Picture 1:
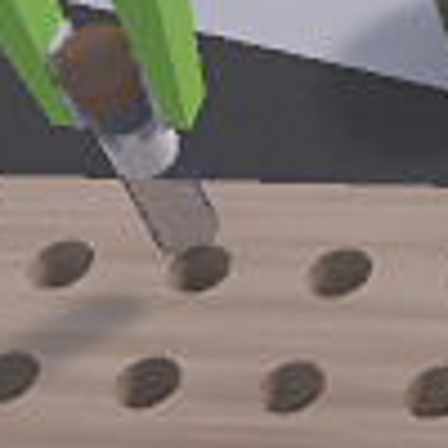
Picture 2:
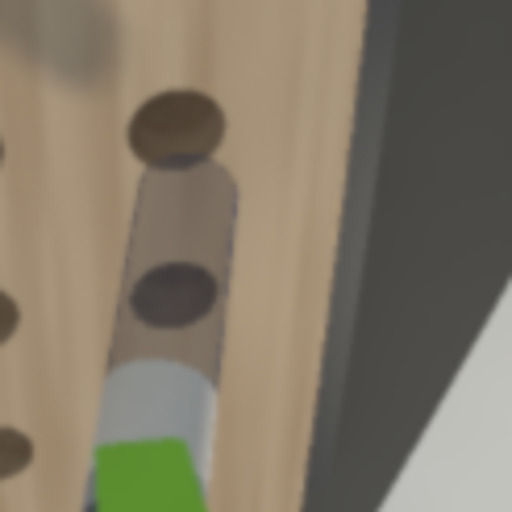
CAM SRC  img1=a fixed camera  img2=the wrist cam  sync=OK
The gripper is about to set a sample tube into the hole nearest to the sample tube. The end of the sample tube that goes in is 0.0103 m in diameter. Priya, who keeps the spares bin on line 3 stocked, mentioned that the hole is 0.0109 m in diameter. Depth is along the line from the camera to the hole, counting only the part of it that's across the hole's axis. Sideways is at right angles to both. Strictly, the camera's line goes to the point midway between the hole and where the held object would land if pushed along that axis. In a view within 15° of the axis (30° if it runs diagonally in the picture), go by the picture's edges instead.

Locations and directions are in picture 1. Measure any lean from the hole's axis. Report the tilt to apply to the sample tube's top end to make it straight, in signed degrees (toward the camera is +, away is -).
-17°
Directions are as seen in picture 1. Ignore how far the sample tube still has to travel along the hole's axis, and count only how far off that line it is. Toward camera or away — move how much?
1 mm away from the camera.
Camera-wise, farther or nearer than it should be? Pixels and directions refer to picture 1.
Nearer
